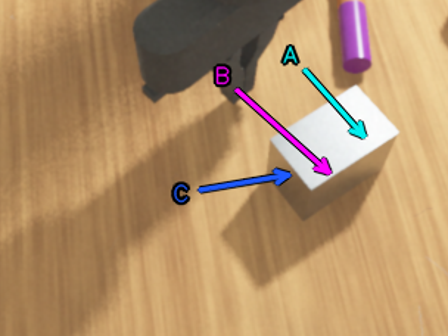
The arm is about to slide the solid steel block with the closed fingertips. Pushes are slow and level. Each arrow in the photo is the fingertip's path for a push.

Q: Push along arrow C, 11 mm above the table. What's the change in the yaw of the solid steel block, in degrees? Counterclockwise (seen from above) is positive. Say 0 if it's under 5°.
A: 0
